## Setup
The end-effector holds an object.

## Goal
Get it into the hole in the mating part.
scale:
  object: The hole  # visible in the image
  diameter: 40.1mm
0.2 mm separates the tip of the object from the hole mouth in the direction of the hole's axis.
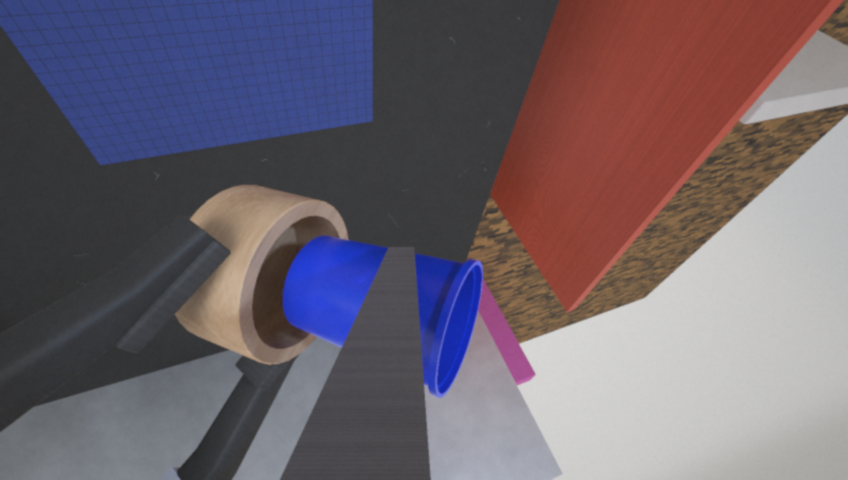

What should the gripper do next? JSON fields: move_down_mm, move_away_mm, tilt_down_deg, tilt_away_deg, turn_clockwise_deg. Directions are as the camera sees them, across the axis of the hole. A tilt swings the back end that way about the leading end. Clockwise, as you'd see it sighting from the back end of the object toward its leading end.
{"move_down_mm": 1.3, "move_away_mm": -5.6, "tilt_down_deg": 0, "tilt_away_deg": 0, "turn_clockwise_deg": 0}
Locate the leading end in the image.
(315, 281)
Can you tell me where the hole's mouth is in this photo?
(303, 282)
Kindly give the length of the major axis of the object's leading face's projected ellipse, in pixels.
96
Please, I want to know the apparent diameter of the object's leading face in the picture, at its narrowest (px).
52
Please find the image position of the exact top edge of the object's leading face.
(331, 237)
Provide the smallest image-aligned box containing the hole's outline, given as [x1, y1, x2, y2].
[252, 216, 342, 348]
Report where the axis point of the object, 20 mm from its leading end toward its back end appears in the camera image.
(372, 299)
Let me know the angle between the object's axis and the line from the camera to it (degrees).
58
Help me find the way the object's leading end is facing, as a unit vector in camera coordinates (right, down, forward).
[-0.91, -0.23, 0.33]
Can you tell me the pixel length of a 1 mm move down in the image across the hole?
3.5
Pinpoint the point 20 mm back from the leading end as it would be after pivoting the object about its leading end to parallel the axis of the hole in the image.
(372, 299)
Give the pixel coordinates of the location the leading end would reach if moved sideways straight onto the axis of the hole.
(304, 282)
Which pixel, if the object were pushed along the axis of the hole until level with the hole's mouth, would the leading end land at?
(315, 281)
